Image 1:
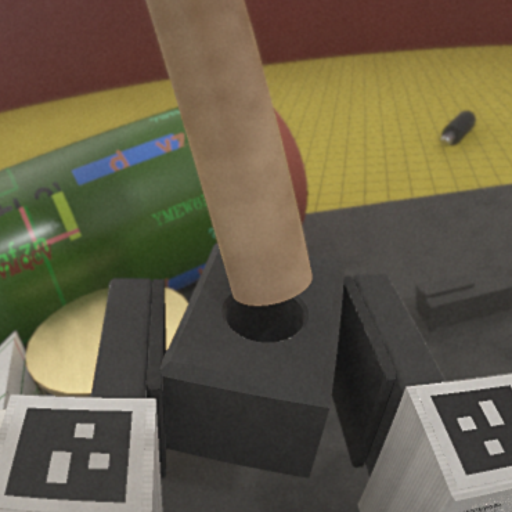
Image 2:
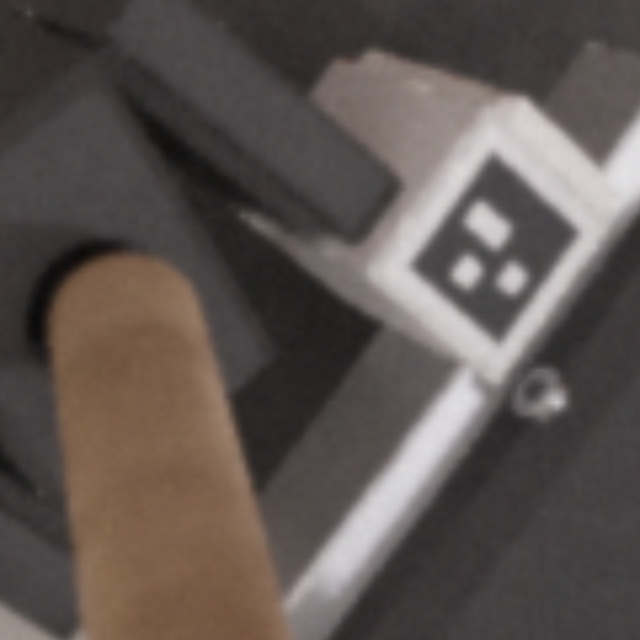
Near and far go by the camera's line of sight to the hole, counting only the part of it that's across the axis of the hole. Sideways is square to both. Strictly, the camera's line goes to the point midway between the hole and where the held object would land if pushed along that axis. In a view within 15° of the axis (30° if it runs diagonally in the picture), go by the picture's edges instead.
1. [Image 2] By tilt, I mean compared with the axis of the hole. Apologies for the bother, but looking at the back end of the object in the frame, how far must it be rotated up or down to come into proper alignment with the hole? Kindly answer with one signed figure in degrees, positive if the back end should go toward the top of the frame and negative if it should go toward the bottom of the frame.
+15°

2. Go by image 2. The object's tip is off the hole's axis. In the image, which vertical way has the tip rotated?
Up

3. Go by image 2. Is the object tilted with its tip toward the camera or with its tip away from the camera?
It's tilted 13° with its tip away from the camera.

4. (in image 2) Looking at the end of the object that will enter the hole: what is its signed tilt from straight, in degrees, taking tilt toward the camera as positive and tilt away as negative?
-13°

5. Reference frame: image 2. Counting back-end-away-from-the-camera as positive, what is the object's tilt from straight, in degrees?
-13 degrees

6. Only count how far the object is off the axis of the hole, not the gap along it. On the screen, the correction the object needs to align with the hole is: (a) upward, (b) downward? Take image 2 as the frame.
(b) downward
